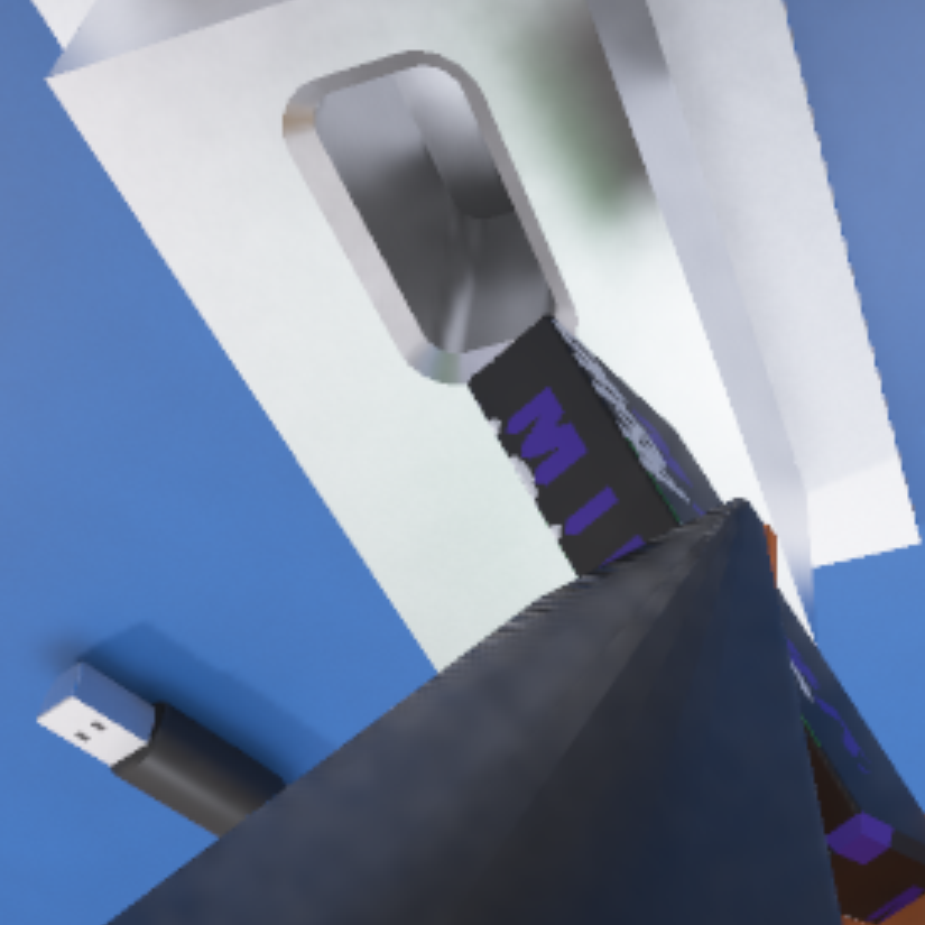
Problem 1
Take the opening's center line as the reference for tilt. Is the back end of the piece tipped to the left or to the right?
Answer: right

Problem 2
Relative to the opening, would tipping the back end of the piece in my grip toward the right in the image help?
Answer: No

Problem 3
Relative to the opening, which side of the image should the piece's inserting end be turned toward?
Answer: Right

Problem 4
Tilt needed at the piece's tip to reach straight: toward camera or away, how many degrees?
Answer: Away, 5°

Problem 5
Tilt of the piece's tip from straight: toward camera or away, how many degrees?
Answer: Toward, 5°

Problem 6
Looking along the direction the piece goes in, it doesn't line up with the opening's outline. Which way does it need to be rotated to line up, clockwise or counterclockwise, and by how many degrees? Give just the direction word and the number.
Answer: clockwise 15

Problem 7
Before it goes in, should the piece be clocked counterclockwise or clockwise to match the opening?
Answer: clockwise

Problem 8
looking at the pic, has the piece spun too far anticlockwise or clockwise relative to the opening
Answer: anticlockwise

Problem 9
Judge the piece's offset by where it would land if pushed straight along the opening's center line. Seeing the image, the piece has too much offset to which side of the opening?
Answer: The right
